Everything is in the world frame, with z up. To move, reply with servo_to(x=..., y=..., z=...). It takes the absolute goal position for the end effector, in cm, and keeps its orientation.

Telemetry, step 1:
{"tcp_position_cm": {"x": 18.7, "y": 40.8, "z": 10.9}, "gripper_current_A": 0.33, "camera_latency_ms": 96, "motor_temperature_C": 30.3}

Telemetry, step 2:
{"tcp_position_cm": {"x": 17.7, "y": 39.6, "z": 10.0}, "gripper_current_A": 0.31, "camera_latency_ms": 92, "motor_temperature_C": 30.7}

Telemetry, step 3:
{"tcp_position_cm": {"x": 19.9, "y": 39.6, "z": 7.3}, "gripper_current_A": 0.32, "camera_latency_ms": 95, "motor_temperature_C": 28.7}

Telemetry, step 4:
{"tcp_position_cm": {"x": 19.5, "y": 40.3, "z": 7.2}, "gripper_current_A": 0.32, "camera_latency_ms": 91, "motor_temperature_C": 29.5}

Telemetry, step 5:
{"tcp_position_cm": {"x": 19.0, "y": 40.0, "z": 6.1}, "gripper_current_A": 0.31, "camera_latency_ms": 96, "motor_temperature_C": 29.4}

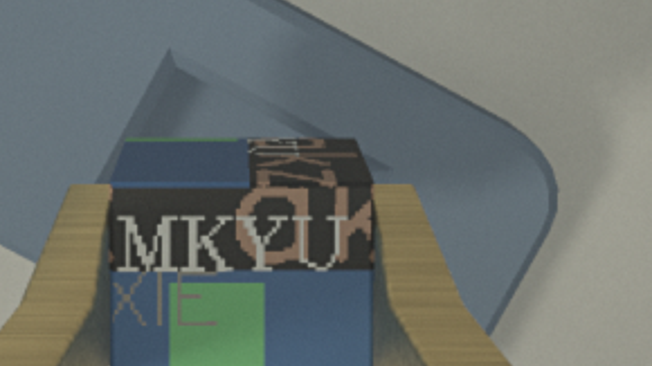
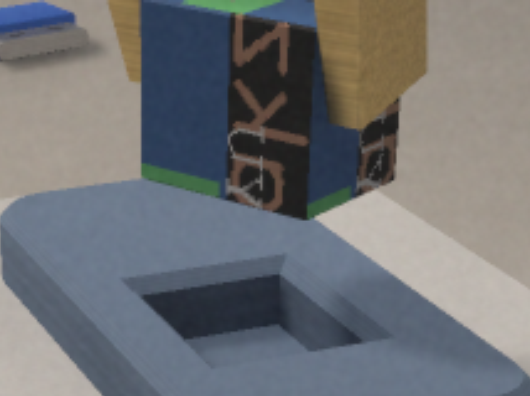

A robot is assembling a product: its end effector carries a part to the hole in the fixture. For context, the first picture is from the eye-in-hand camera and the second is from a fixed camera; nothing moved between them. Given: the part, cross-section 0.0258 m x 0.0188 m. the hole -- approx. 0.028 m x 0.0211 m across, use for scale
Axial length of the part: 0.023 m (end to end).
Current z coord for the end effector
6.1 cm
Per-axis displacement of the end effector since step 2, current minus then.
{"x": 1.3, "y": 0.4, "z": -3.9}
